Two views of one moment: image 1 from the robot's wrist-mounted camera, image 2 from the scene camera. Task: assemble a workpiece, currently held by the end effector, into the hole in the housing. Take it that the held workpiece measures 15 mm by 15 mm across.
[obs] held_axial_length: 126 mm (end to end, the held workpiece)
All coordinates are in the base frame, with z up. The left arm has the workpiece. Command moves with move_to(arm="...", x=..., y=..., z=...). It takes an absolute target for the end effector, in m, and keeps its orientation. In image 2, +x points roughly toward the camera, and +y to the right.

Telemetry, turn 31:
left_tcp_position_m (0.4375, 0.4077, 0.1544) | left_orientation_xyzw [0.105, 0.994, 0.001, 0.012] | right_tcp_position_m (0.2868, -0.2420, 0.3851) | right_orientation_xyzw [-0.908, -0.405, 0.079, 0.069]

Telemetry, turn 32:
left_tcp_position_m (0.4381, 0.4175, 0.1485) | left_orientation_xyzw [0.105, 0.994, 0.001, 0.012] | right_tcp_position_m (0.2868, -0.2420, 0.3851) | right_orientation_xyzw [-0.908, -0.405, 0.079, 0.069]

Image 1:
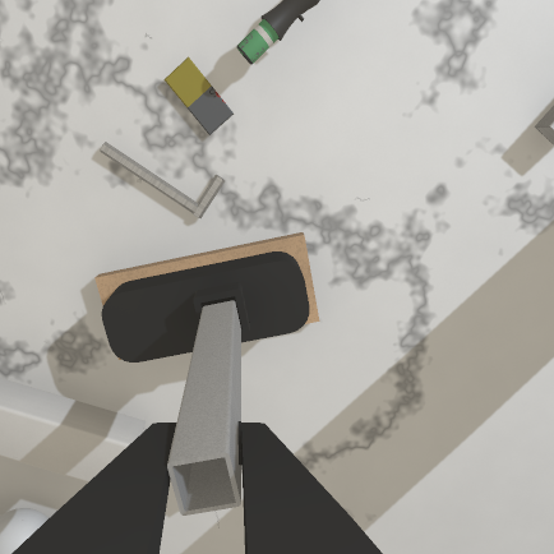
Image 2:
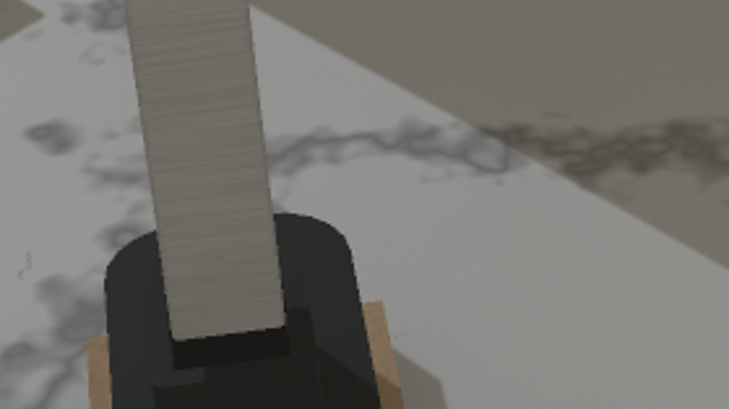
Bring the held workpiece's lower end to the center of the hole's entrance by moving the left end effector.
move_to(arm="left", x=0.4385, y=0.4175, z=0.1442)

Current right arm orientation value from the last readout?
[-0.908, -0.405, 0.079, 0.069]

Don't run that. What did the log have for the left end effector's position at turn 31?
(0.4375, 0.4077, 0.1544)
